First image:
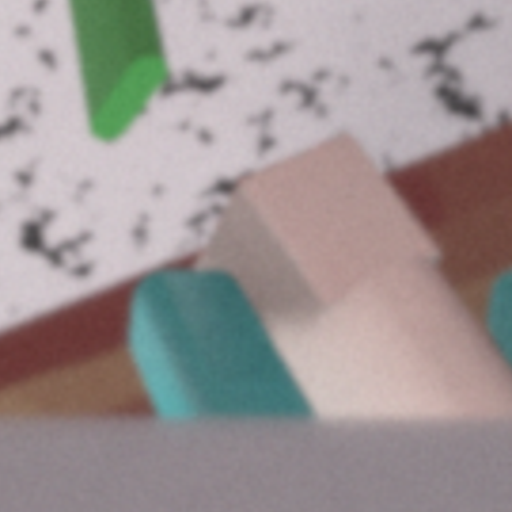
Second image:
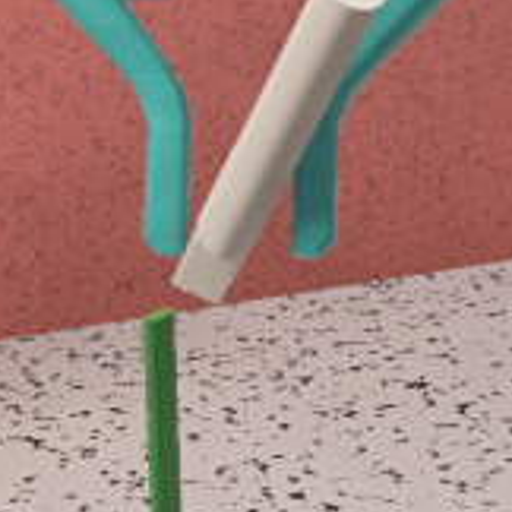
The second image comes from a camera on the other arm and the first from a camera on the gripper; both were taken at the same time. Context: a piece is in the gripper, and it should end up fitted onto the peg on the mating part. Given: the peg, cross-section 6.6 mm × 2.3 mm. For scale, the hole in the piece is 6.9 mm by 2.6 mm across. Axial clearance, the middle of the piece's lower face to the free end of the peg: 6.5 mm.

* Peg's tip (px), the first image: (128, 99)
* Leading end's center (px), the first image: (262, 210)
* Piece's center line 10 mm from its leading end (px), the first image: (367, 358)
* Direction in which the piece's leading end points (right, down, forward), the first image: [-0.45, -0.81, 0.38]
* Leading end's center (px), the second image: (203, 275)
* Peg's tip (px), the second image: (158, 314)
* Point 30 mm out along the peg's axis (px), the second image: (150, 104)
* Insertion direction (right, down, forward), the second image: [0.05, 0.96, 0.27]
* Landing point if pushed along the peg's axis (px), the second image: (204, 320)
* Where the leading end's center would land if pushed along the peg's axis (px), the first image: (243, 129)
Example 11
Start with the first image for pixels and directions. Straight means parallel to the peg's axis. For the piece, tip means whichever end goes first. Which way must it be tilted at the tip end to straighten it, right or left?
right
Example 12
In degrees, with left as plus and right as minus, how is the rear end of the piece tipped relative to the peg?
-21.0°
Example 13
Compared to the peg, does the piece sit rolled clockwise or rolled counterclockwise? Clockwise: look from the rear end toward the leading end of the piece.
Counterclockwise
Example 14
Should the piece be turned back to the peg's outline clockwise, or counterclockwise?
clockwise
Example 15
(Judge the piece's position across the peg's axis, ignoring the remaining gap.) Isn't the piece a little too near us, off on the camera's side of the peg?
No
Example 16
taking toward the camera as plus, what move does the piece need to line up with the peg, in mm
+4.3 mm
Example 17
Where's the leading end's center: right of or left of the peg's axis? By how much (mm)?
5.8 mm right
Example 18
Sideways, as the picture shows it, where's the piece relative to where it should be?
Too far right
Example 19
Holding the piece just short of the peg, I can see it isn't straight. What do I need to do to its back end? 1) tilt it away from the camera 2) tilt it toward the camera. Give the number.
2
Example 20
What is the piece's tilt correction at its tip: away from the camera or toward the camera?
The tip needs 23.1° away from the camera.
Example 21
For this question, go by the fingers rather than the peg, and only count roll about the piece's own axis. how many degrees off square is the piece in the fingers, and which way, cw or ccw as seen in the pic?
3.7° cw
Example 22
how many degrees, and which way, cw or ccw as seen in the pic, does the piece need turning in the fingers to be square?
3.7° ccw
